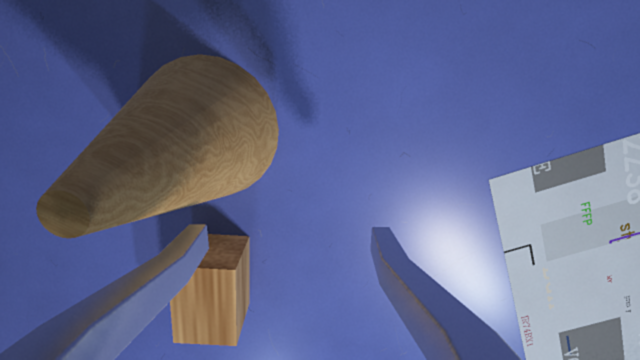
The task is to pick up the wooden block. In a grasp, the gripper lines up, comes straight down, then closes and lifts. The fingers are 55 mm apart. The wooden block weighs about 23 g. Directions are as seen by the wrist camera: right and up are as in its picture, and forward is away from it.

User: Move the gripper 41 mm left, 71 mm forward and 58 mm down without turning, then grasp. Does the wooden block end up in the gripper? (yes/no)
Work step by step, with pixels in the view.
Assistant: Open fingertips: (173, 325) and (276, 326)
Their height above the table: 9 mm
Way in: clear.
Between the pads: nothing. They close 3 mm to the side of it.
Answer: no

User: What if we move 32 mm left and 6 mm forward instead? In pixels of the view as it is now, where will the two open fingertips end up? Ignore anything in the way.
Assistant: (122, 234) and (278, 236)

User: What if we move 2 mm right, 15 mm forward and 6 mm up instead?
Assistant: (225, 215) and (371, 217)
